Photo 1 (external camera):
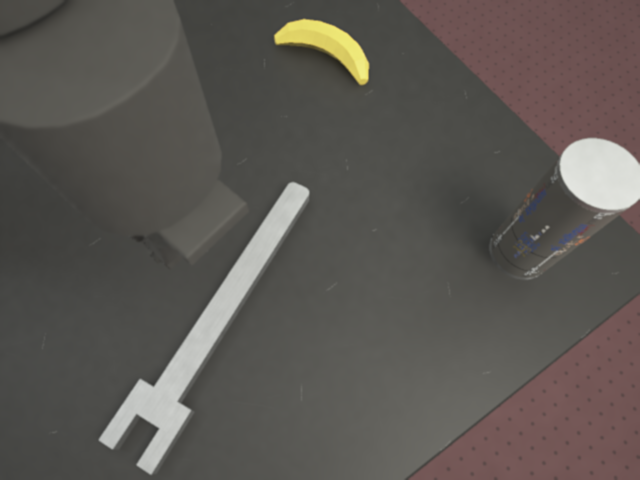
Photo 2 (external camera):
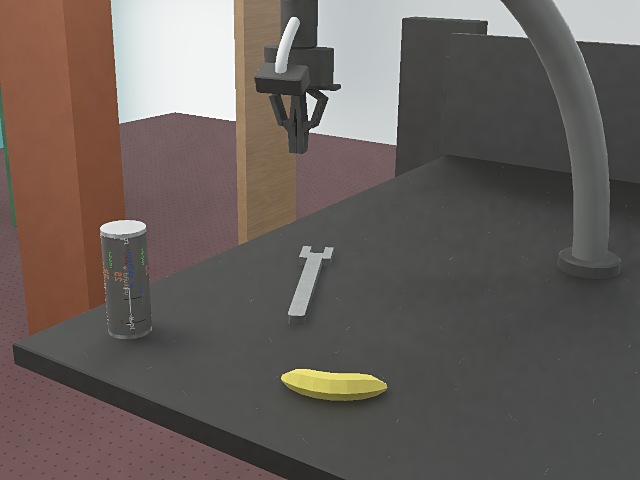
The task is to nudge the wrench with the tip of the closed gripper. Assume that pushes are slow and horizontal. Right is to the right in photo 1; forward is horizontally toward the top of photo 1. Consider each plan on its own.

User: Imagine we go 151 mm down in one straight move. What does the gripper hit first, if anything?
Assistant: Nothing

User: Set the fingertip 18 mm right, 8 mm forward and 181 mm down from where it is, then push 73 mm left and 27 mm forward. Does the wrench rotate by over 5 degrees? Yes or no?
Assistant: Yes

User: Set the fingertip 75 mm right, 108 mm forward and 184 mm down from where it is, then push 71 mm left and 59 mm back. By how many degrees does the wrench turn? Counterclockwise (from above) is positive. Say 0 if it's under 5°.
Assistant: 13

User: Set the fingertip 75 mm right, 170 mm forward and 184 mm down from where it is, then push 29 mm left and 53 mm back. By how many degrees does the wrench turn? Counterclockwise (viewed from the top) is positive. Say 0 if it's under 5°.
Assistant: 0

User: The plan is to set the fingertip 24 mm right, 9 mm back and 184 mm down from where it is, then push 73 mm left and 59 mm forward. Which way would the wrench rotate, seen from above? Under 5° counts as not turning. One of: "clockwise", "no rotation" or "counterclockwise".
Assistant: counterclockwise

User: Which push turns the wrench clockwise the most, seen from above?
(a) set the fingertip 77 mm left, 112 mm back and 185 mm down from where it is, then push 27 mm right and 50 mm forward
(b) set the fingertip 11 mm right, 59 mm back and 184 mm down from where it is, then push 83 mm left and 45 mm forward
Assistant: (b)
